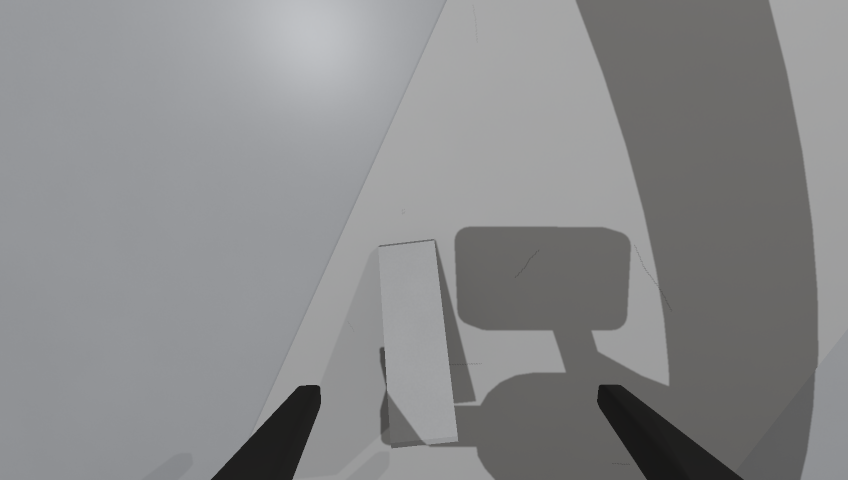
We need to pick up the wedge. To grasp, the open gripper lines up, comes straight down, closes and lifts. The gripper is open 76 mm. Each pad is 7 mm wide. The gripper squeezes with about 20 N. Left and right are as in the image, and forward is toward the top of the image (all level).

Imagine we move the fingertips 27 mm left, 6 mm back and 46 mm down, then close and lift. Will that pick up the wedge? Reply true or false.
true

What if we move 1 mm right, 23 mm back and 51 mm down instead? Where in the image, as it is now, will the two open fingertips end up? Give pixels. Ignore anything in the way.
[359, 367] and [540, 366]

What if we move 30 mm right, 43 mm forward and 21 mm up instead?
[432, 265] and [817, 264]

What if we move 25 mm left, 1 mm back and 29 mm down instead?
[270, 346] and [487, 346]

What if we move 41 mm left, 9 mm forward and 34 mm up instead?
[44, 464] and [462, 462]

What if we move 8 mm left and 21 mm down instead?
[314, 354] and [545, 354]

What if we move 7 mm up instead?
[313, 411] and [610, 410]

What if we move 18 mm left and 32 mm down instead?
[293, 339] and [507, 339]

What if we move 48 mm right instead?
[497, 394] and [773, 393]
